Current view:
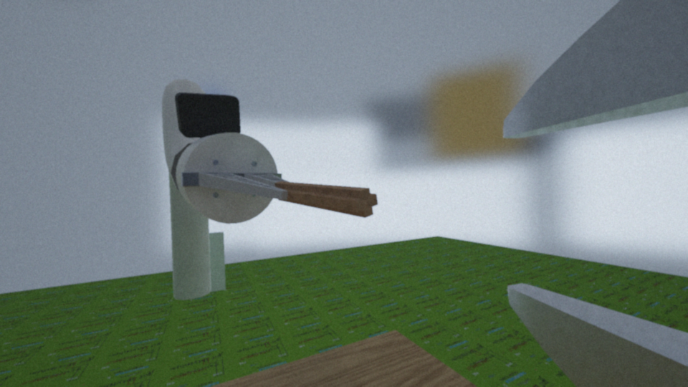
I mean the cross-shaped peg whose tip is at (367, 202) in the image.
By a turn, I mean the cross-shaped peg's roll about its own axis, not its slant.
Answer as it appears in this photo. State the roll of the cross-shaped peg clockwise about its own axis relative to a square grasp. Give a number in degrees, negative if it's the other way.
-13
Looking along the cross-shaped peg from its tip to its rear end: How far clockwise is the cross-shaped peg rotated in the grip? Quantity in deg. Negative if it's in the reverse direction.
-13
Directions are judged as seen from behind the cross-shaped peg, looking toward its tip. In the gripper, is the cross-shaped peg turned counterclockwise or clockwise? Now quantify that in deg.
clockwise, 13 deg
